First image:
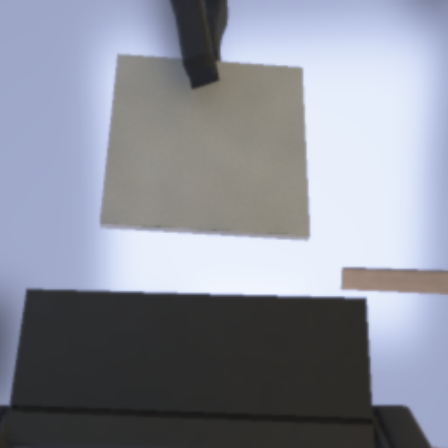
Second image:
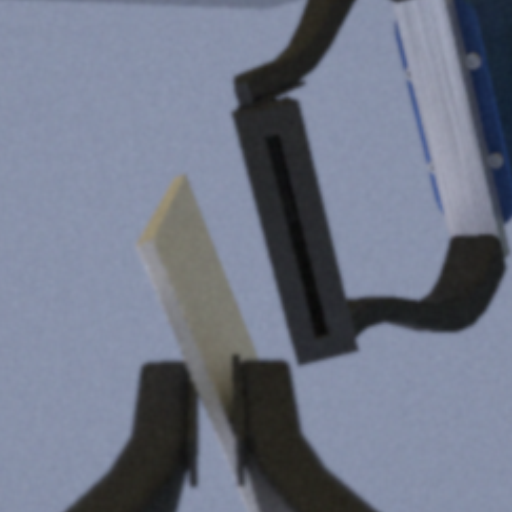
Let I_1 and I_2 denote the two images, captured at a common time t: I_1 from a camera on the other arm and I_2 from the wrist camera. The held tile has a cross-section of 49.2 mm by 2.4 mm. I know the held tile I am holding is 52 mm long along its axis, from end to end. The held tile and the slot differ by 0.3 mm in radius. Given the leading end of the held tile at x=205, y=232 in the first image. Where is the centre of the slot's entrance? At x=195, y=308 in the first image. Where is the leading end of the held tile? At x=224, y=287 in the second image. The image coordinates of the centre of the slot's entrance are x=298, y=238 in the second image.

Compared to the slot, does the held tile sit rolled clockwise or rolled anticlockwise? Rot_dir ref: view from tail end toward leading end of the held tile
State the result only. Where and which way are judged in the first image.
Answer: Anticlockwise

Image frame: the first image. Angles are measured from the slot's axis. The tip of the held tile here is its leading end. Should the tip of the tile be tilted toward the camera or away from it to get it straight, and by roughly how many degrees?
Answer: Away from the camera, 3°

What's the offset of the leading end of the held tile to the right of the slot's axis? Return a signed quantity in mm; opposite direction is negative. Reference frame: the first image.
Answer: 1.3

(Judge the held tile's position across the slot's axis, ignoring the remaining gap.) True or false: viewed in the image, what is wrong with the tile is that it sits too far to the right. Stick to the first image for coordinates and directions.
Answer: True

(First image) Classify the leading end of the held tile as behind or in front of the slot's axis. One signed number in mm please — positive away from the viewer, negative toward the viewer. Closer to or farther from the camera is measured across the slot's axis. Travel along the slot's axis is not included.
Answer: 18.3

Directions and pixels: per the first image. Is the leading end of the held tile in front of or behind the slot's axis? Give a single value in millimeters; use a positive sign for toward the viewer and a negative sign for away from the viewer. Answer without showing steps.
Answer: -18.3

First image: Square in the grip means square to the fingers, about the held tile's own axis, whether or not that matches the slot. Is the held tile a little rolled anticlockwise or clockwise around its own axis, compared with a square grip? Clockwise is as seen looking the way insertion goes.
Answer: Anticlockwise

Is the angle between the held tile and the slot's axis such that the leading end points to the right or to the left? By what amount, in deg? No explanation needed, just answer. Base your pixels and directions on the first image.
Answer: 1° right
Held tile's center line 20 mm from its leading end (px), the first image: x=207, y=162
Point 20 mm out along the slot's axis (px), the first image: x=199, y=217
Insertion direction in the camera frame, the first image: [-0.05, 0.94, -0.34]
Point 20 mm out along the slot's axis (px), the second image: x=309, y=259
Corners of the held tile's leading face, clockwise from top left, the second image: x=174, y=177, x=185, y=173, x=271, y=391, x=260, y=394
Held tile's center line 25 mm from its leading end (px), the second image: x=219, y=332
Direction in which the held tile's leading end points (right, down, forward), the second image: [0.04, -0.25, 0.97]
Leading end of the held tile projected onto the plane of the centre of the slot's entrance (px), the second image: x=222, y=256
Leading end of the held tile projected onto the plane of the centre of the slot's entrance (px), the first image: x=200, y=339

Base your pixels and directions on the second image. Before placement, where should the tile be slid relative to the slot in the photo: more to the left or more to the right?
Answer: It should be slid more to the right.

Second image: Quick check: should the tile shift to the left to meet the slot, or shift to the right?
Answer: It should shift to the right.

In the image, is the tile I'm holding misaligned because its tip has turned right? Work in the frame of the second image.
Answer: Yes
